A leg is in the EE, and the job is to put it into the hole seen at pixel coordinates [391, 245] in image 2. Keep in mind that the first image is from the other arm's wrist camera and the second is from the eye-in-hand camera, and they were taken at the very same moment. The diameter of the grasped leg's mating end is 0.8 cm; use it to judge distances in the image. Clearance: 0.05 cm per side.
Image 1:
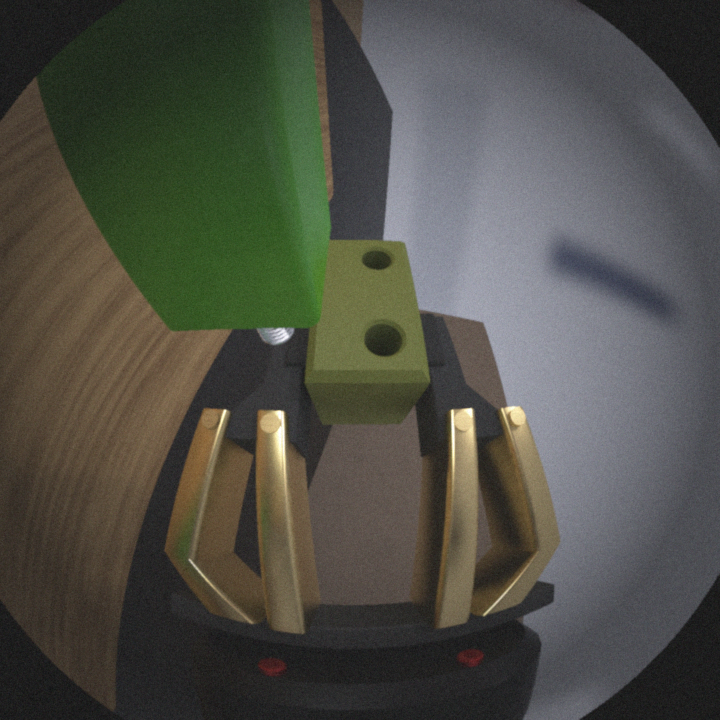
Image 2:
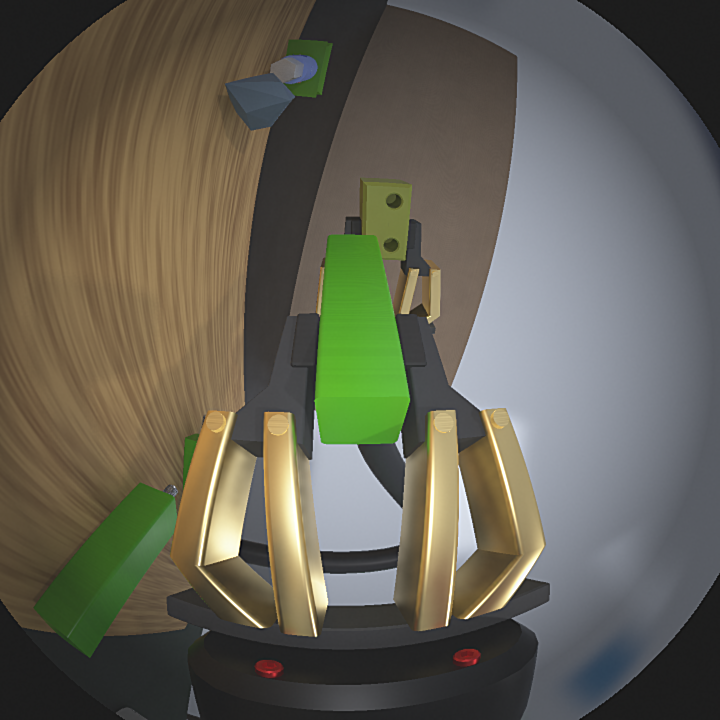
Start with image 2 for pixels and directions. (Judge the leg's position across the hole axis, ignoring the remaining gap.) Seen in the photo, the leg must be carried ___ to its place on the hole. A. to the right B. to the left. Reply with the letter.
A
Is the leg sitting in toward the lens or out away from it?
in
